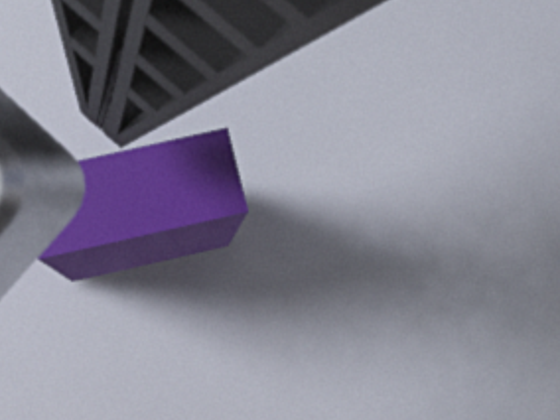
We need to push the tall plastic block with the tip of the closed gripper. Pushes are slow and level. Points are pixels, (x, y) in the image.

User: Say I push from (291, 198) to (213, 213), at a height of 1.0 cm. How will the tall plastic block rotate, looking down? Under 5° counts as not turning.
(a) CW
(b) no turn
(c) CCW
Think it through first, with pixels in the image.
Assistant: In the image, it goes mostly left.
The center of mass is at (139, 215). Projected to the push's height, it's at (142, 227).
The push's line passes through the center of mass.
Pushing left, through the center of mass, slides it with almost no turn.
Answer: b
